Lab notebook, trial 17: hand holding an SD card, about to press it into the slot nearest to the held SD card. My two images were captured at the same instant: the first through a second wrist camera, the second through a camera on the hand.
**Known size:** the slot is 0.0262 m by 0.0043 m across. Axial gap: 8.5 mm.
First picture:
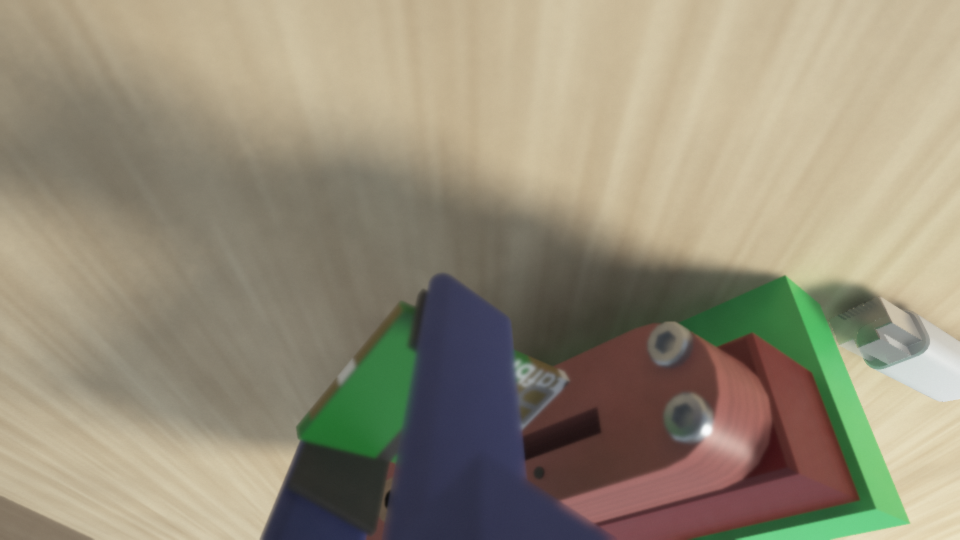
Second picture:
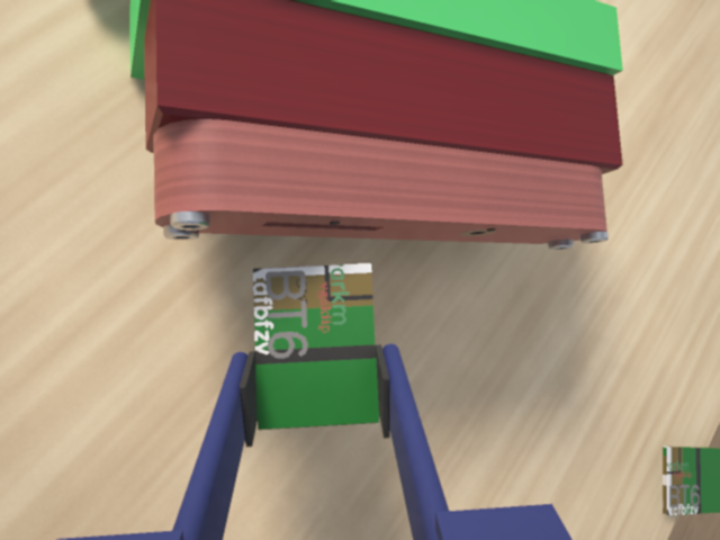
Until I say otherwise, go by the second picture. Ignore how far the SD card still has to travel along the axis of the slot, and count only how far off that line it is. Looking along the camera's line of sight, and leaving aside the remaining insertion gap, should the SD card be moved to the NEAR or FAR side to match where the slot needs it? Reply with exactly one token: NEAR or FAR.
FAR
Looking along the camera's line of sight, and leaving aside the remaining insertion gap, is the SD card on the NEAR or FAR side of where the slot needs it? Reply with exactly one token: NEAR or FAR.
NEAR
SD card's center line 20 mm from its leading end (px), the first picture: (419, 395)
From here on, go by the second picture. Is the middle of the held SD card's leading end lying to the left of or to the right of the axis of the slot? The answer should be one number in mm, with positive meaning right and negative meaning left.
-3.0
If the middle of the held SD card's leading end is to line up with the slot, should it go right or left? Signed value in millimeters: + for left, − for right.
-3.0
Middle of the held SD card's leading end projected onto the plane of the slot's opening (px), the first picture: (552, 439)
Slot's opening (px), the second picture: (325, 226)
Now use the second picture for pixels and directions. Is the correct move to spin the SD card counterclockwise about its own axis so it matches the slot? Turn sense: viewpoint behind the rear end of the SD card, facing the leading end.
No
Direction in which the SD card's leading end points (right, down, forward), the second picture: [-0.05, -0.99, 0.10]
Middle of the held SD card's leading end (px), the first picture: (517, 428)
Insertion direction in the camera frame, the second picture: [-0.05, -0.99, 0.10]
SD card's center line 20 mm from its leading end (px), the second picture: (316, 365)
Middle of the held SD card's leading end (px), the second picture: (312, 266)
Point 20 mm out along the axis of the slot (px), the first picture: (448, 415)
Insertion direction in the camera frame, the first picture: [0.71, 0.37, 0.59]
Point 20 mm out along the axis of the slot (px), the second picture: (329, 322)
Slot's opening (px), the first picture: (536, 443)
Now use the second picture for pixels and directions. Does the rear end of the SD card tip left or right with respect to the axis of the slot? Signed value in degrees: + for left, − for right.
0
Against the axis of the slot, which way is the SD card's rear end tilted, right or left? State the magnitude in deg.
0 degrees
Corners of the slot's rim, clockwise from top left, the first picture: (481, 452), (597, 406), (601, 432), (482, 476)
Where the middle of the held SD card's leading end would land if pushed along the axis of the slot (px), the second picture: (310, 225)
